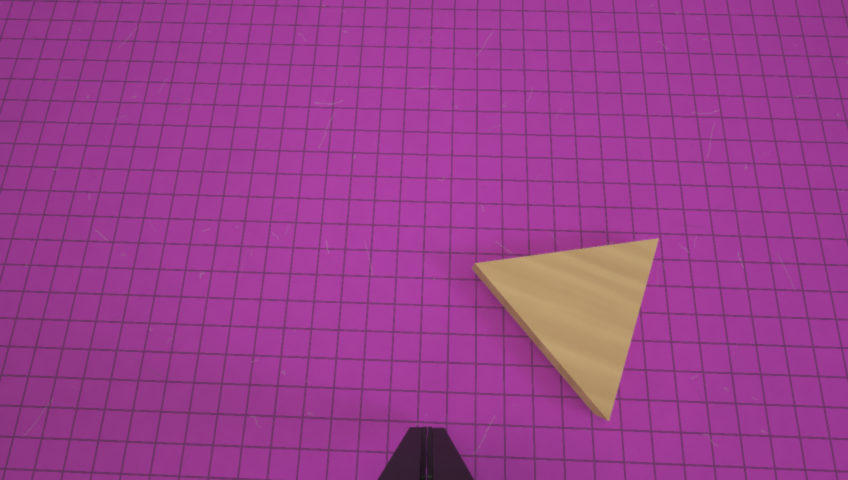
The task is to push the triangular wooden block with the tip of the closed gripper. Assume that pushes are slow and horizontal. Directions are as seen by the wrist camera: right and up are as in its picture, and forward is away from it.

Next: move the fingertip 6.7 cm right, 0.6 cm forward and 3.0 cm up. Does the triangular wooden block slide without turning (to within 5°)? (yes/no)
no
